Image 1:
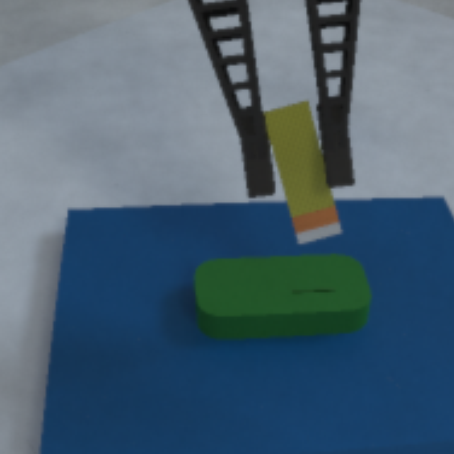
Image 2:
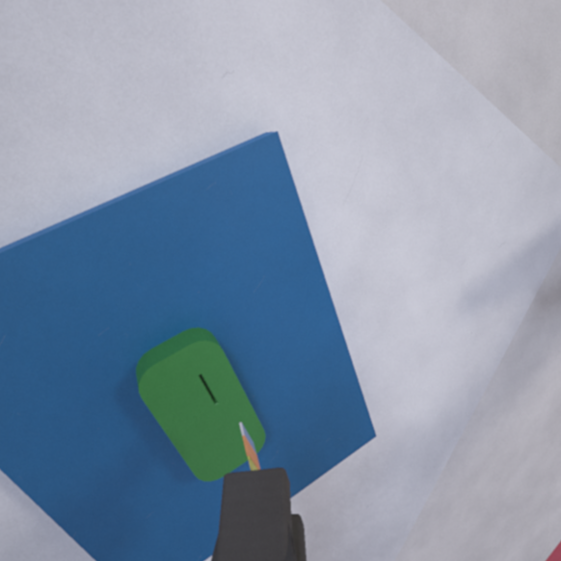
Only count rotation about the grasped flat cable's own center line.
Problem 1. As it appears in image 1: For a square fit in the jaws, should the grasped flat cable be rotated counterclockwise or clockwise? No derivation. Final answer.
clockwise
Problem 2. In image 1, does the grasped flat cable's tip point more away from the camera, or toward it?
away
